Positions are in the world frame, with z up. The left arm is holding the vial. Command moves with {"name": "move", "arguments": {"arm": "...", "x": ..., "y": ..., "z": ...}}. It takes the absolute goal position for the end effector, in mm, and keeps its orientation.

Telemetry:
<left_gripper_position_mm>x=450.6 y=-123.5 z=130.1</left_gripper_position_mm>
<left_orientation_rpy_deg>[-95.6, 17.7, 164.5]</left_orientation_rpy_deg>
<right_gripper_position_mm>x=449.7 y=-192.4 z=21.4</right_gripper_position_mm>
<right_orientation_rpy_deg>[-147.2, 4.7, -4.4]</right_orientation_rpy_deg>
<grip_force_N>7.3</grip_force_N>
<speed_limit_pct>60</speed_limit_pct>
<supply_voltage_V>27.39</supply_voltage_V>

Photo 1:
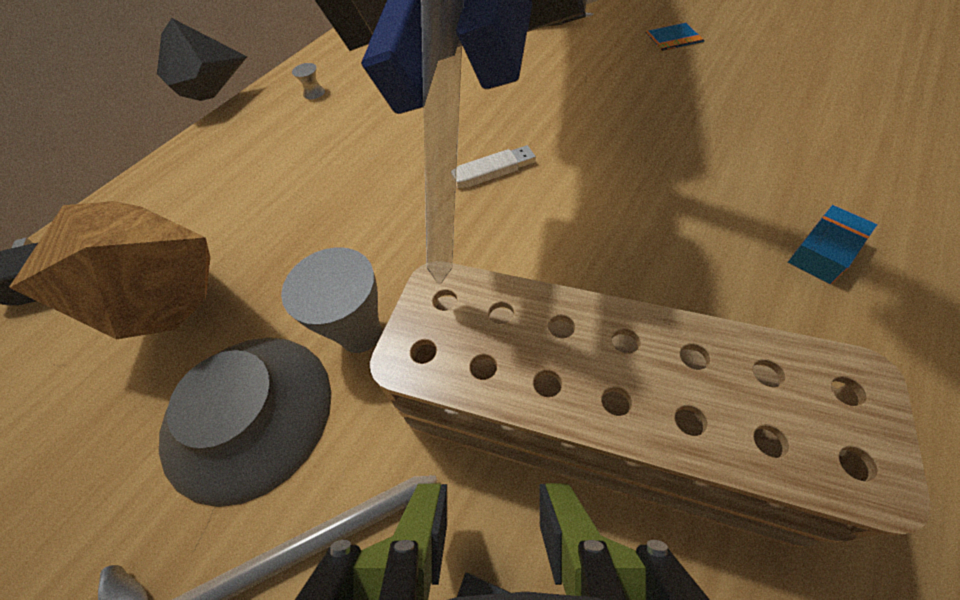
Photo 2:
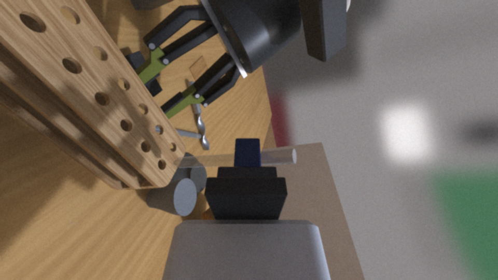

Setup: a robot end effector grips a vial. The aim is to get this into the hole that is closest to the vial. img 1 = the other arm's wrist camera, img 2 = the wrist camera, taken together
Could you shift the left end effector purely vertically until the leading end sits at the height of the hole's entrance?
{"name": "move", "arguments": {"arm": "left", "x": 450.6, "y": -123.5, "z": 118.2}}

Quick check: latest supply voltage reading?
27.39 V

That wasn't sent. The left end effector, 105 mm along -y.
{"name": "move", "arguments": {"arm": "left", "x": 450.6, "y": -228.5, "z": 130.1}}
